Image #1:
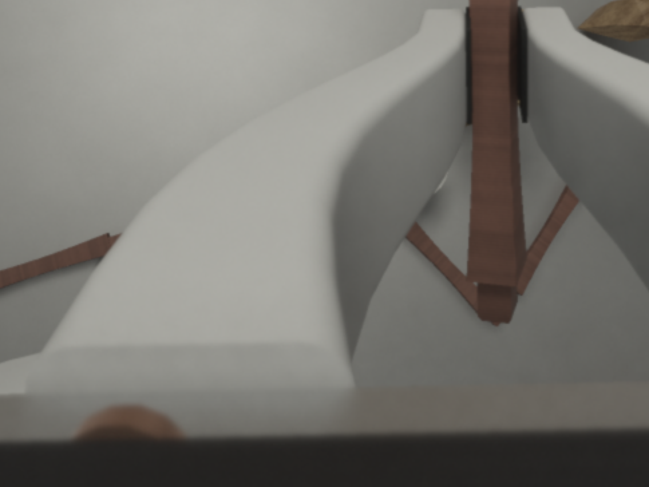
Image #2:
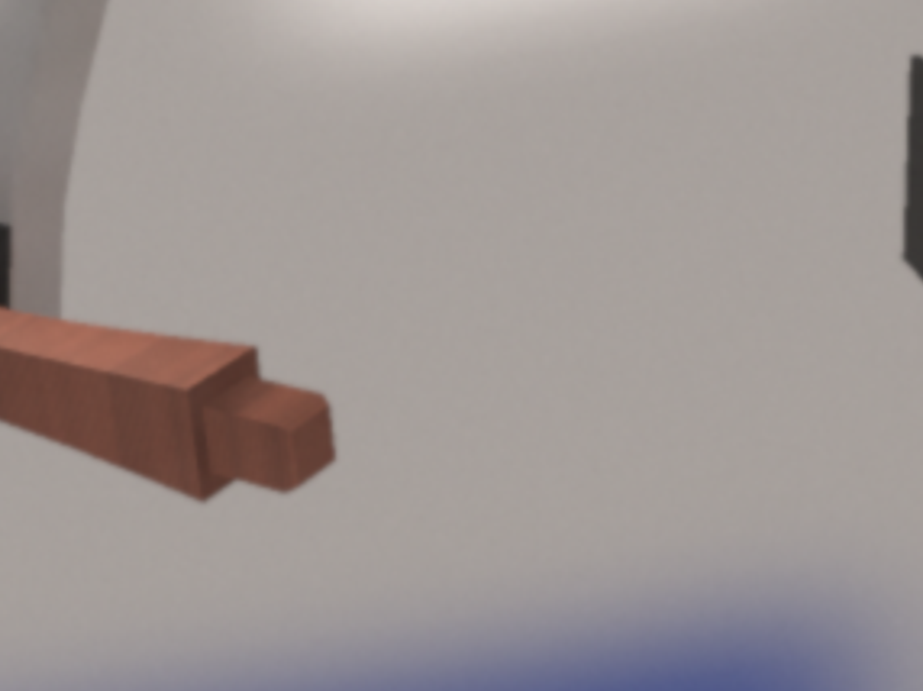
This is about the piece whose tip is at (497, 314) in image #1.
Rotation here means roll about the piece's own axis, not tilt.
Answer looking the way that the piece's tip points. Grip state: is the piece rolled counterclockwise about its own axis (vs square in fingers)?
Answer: no

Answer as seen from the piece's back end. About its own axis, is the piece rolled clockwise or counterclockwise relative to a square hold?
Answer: clockwise

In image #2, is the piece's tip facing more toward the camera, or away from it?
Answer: toward
